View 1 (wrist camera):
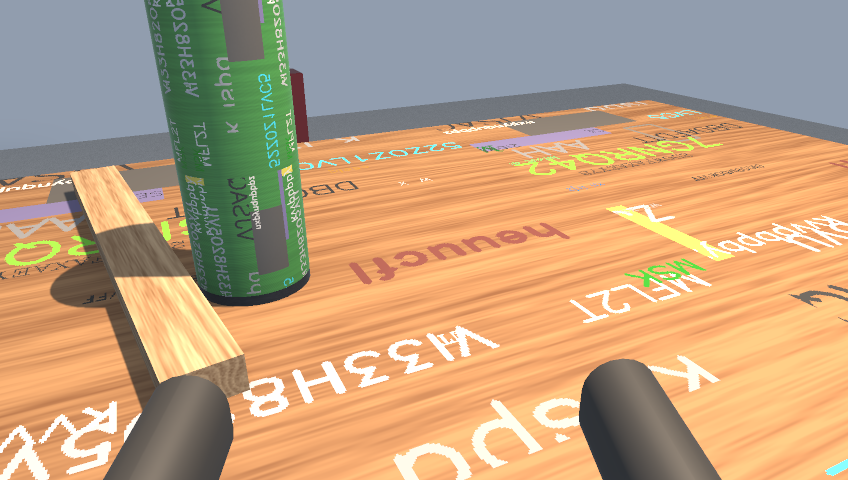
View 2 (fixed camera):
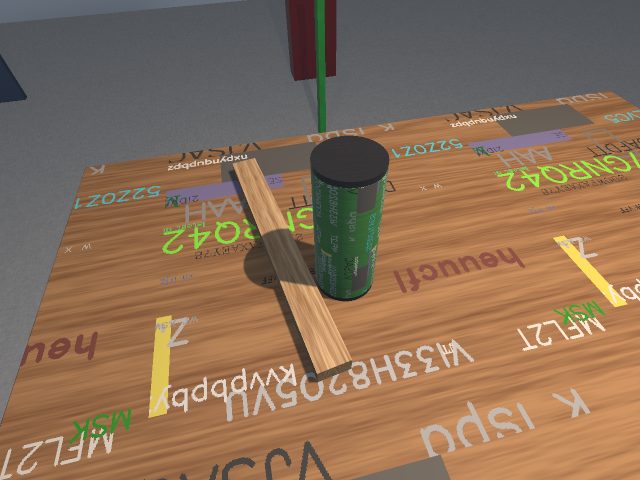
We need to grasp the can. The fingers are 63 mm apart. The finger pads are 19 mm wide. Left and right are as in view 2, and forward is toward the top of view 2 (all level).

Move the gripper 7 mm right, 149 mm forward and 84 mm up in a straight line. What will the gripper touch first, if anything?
Nothing
